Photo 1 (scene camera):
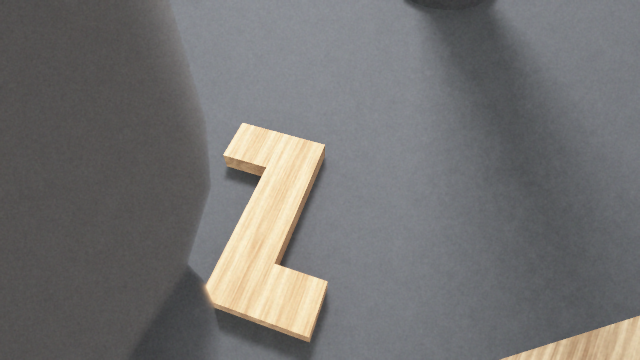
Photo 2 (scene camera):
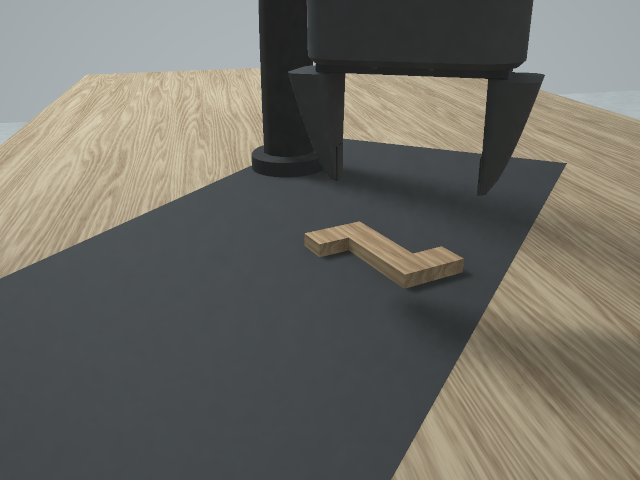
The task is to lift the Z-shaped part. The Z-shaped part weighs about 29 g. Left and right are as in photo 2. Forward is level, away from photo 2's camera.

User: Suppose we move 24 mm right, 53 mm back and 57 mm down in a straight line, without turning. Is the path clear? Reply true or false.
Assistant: true
